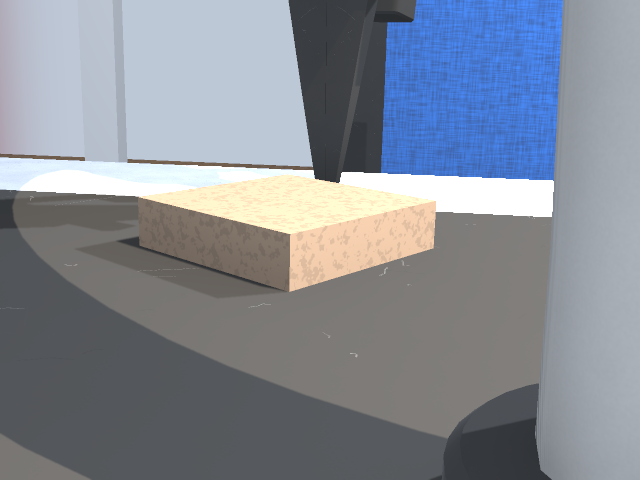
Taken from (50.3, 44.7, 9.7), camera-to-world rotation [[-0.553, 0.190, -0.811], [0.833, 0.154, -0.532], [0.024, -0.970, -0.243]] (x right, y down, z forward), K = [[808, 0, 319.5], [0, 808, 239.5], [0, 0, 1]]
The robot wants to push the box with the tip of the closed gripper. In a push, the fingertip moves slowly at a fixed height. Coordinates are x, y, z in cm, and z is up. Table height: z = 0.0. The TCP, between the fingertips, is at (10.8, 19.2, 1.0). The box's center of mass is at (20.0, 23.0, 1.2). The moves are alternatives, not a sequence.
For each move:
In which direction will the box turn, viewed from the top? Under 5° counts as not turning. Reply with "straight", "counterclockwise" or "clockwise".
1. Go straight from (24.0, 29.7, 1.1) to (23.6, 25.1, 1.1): clockwise
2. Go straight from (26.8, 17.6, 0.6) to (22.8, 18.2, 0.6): clockwise
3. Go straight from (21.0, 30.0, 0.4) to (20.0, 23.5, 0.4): straight
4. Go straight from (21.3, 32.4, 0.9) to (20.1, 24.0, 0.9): straight
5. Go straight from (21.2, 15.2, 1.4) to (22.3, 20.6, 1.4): counterclockwise
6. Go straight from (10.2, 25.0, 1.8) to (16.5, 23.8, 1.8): straight
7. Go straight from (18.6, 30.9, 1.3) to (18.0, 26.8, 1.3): counterclockwise
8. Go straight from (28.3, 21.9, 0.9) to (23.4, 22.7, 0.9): straight
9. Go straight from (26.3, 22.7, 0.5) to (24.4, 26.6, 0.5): counterclockwise
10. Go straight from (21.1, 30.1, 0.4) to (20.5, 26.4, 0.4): straight
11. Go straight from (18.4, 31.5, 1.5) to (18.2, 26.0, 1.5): counterclockwise
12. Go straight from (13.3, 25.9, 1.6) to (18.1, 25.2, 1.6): clockwise
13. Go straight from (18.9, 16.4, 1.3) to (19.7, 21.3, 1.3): straight
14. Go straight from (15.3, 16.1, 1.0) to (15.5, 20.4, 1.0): clockwise
